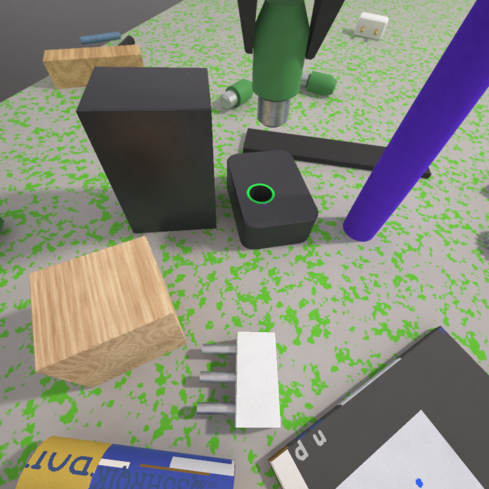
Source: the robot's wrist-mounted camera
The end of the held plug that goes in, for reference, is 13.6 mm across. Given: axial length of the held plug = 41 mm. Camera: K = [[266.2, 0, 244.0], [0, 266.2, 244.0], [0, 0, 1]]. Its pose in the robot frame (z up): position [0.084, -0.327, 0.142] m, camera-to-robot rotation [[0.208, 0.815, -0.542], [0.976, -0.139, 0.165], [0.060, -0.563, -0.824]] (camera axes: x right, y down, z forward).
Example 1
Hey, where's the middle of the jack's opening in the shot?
(260, 193)

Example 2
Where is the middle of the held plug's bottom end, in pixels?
(272, 121)

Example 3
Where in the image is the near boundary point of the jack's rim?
(259, 201)

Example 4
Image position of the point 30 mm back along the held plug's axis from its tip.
(280, 40)

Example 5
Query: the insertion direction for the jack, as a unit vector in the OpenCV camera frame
[-0.06, 0.56, 0.82]

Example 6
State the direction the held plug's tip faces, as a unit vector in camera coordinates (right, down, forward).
[-0.01, 0.56, 0.83]

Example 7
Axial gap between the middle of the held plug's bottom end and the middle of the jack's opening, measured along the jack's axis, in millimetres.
51 mm

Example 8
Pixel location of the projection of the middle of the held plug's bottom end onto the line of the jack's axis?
(273, 113)

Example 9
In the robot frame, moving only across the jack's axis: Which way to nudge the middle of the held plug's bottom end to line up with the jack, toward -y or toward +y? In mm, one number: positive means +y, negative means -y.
2

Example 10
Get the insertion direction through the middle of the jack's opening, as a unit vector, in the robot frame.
[0.00, 0.00, -1.00]

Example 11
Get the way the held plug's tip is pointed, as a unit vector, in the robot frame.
[0.01, 0.05, -1.00]

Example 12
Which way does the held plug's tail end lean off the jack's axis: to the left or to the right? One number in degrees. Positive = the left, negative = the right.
3

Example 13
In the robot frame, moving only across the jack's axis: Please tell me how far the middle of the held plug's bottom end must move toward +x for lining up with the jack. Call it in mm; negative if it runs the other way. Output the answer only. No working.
-6

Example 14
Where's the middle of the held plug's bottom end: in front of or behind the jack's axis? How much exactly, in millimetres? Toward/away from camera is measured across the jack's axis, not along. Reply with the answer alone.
in front, 7 mm
